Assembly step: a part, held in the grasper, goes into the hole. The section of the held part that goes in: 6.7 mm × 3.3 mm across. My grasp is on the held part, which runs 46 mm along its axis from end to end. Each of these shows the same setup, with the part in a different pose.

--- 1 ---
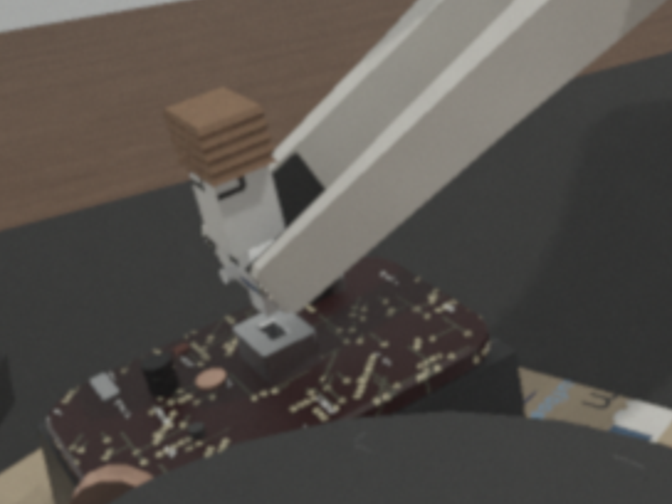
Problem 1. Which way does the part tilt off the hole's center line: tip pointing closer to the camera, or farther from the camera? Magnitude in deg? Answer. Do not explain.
0°

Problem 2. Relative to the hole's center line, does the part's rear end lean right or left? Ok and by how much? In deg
0°

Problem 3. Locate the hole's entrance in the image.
(273, 329)

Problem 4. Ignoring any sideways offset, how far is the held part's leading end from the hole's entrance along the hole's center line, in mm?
5.2 mm

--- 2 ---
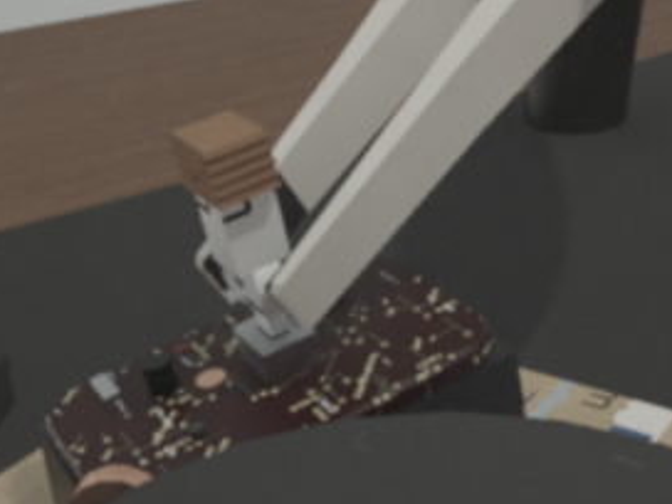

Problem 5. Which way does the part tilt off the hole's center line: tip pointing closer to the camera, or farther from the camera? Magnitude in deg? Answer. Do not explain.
0°

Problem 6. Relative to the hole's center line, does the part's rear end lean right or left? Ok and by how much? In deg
0°

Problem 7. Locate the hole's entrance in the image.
(273, 329)

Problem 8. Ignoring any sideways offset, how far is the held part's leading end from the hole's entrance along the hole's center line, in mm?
0.2 mm

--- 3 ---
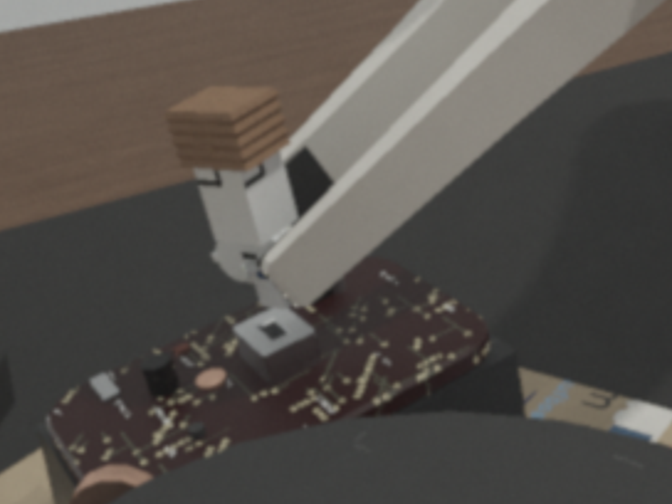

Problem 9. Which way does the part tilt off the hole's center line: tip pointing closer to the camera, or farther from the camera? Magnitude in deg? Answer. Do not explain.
closer, 3°

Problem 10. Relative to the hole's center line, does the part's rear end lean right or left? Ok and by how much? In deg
left, 1°

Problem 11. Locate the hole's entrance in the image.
(273, 329)

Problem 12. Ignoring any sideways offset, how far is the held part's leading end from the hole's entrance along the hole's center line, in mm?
5.7 mm

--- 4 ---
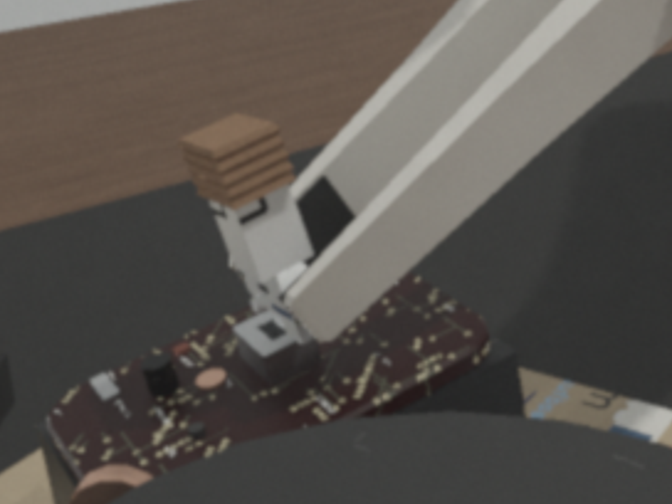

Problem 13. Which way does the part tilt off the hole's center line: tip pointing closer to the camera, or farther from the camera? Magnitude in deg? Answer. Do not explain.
closer, 5°

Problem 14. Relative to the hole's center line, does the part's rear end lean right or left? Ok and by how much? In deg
left, 5°

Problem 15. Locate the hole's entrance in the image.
(273, 329)

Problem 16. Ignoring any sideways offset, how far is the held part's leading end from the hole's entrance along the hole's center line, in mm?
2.1 mm

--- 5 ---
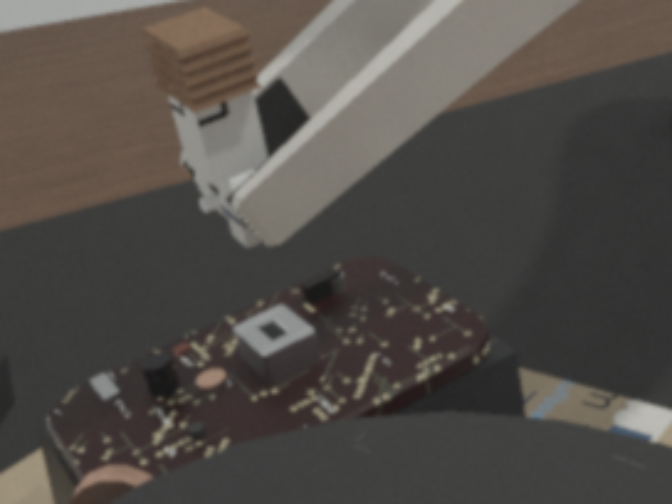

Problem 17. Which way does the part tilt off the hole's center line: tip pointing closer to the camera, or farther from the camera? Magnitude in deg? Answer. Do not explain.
farther, 4°

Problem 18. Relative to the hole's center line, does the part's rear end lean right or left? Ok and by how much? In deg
right, 1°

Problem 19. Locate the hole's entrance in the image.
(273, 329)

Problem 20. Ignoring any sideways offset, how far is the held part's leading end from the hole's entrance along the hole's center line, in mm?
21.8 mm

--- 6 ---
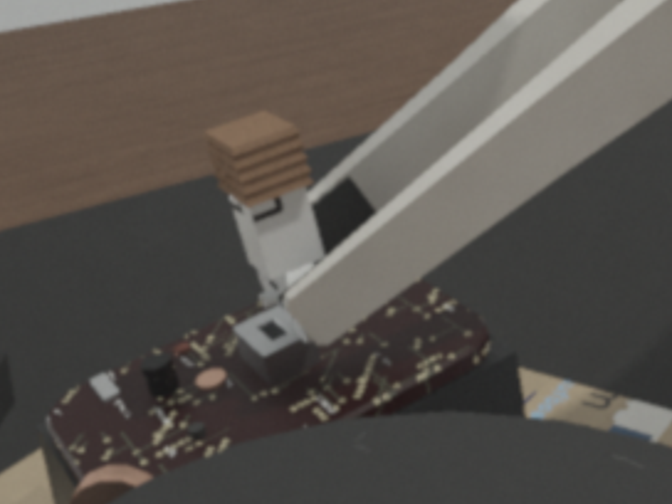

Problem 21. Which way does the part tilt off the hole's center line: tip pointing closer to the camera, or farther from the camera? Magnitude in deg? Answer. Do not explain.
closer, 5°

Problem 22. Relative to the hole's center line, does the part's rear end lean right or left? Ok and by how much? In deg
left, 1°

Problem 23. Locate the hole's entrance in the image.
(273, 329)

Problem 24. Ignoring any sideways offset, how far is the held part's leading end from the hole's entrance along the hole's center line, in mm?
0.4 mm
